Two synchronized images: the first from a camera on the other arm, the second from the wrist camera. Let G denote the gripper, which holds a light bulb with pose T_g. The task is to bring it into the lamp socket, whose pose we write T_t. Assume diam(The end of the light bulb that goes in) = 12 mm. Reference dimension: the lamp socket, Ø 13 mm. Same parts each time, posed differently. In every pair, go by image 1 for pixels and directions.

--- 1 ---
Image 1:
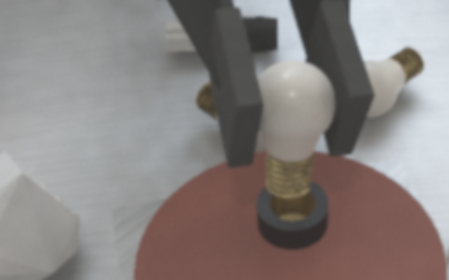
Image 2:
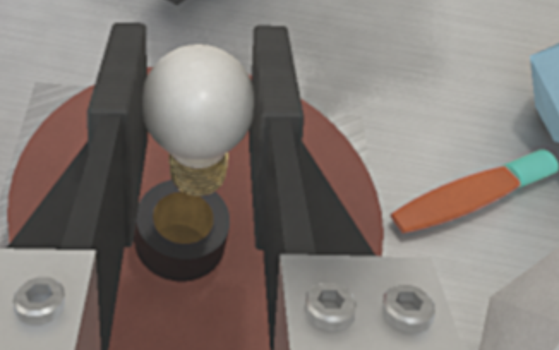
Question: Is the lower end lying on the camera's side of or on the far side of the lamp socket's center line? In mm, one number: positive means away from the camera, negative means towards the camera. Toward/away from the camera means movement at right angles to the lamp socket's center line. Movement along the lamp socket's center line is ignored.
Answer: -4
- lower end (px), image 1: (288, 186)

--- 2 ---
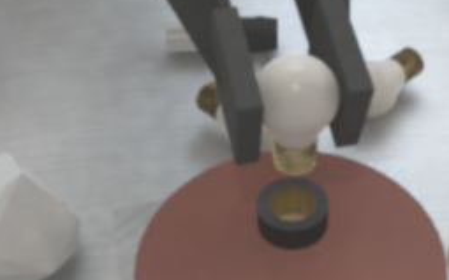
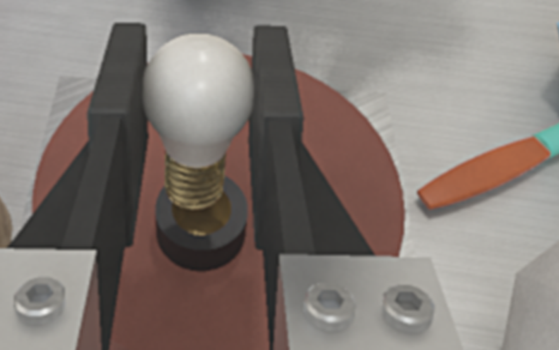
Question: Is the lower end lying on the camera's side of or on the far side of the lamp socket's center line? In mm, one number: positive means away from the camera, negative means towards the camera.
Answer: 4
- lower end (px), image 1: (294, 159)

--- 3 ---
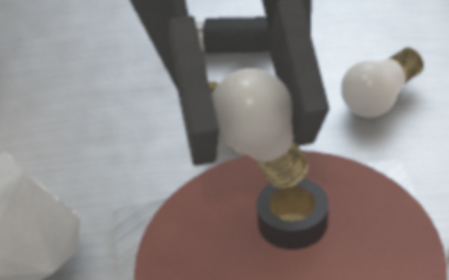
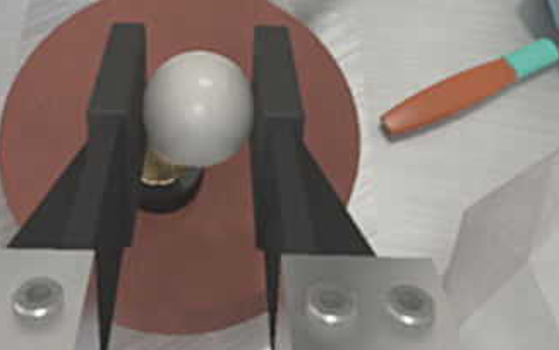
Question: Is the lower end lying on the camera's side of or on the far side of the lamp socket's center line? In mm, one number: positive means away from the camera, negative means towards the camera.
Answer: 4
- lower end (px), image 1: (288, 172)
